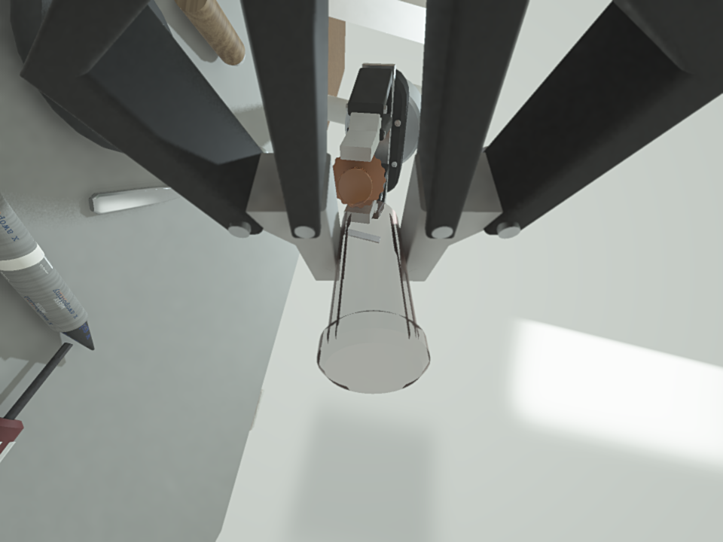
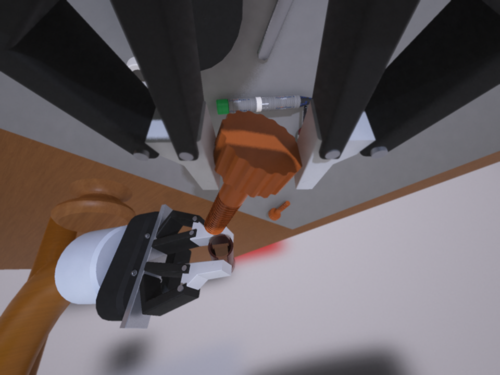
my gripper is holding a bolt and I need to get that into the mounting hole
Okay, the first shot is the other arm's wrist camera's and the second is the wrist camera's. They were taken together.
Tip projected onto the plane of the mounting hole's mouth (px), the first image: (352, 216)
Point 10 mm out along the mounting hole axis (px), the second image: (219, 241)
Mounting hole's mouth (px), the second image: (220, 245)
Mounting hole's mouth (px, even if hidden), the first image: (370, 226)
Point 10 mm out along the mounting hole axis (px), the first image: (369, 213)

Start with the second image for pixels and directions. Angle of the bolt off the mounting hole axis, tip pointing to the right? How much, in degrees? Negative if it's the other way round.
-18.7

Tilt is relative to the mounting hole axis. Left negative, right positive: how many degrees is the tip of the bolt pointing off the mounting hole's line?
-18.7°
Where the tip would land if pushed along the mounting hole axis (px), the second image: (216, 238)
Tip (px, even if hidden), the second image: (214, 225)
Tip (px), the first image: (355, 187)

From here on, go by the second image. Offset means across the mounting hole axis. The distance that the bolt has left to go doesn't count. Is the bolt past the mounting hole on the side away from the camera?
Yes

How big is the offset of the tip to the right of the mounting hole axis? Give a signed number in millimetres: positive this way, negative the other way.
-2

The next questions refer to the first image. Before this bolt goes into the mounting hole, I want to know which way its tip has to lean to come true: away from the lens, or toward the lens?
Away from the lens

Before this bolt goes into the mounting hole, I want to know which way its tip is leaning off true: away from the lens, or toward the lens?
Toward the lens
